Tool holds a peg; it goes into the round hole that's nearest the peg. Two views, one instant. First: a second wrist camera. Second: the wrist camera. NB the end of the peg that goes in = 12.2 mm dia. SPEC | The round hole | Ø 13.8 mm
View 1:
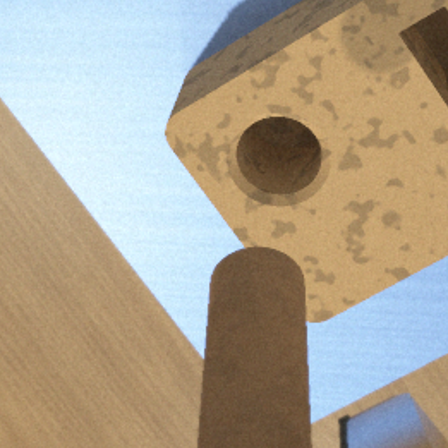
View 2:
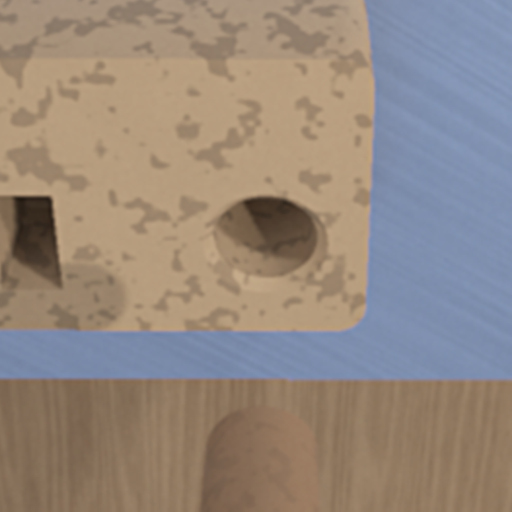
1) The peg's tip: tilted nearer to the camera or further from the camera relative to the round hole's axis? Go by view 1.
nearer
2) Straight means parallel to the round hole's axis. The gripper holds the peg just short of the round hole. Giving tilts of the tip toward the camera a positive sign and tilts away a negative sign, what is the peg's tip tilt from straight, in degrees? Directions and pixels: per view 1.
+7°
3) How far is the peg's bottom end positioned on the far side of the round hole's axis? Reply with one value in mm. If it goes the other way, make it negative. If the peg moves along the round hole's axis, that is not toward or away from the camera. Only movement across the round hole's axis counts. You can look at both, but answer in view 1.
-0.1
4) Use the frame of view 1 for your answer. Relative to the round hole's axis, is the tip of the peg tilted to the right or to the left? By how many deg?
left, 5°
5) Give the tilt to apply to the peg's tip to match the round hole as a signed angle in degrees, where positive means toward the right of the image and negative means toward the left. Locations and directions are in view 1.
+5°
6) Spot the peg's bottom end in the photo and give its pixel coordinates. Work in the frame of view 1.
(257, 285)
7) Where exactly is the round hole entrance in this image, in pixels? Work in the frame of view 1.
(278, 159)
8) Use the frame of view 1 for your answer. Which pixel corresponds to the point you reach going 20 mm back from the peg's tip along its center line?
(255, 409)
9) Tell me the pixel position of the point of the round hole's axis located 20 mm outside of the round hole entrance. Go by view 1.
(268, 226)
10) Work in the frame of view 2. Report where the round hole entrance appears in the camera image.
(265, 244)
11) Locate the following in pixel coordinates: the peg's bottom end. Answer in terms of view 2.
(261, 452)
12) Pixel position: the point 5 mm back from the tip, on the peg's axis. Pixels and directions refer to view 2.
(260, 484)
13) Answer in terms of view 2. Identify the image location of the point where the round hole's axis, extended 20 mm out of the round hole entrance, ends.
(262, 354)
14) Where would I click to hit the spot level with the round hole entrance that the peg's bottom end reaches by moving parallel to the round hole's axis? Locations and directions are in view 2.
(266, 245)
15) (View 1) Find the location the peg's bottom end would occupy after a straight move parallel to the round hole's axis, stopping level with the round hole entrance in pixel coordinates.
(276, 159)
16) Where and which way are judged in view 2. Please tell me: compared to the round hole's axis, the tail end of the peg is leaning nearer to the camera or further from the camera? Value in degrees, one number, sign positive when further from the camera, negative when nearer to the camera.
-9
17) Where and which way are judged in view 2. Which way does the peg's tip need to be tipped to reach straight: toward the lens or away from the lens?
Toward the lens, by 9°.
